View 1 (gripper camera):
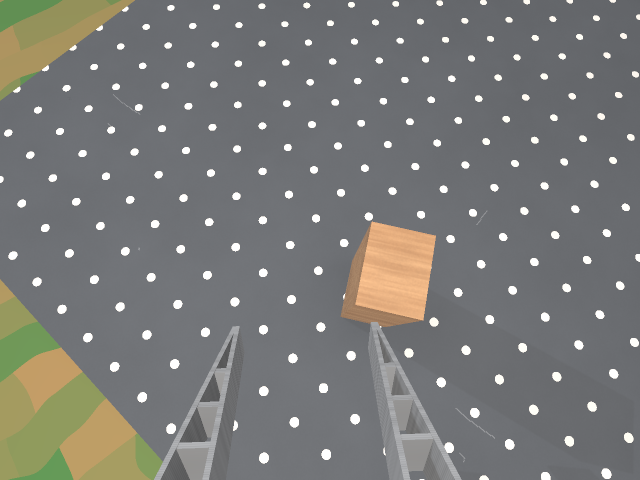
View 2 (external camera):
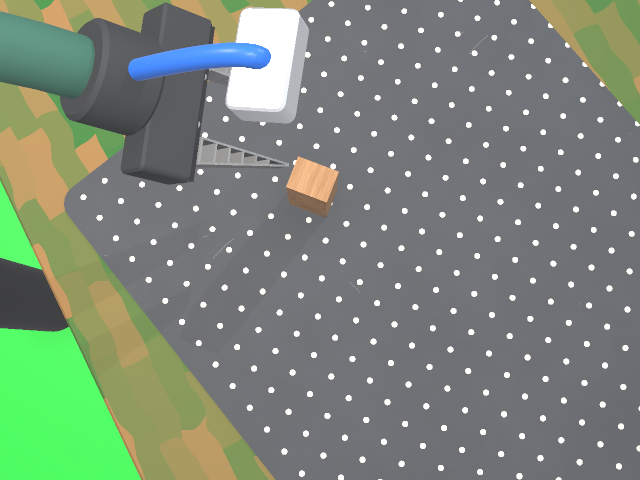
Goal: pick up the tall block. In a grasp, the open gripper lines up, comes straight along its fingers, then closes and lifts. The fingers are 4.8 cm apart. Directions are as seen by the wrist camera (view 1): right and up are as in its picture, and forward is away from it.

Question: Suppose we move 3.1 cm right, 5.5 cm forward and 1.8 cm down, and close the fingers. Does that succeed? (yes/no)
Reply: no

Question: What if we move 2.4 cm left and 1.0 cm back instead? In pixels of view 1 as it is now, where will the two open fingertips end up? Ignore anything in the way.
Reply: [168, 346] and [306, 342]

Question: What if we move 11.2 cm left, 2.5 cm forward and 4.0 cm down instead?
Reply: [1, 414] and [111, 410]
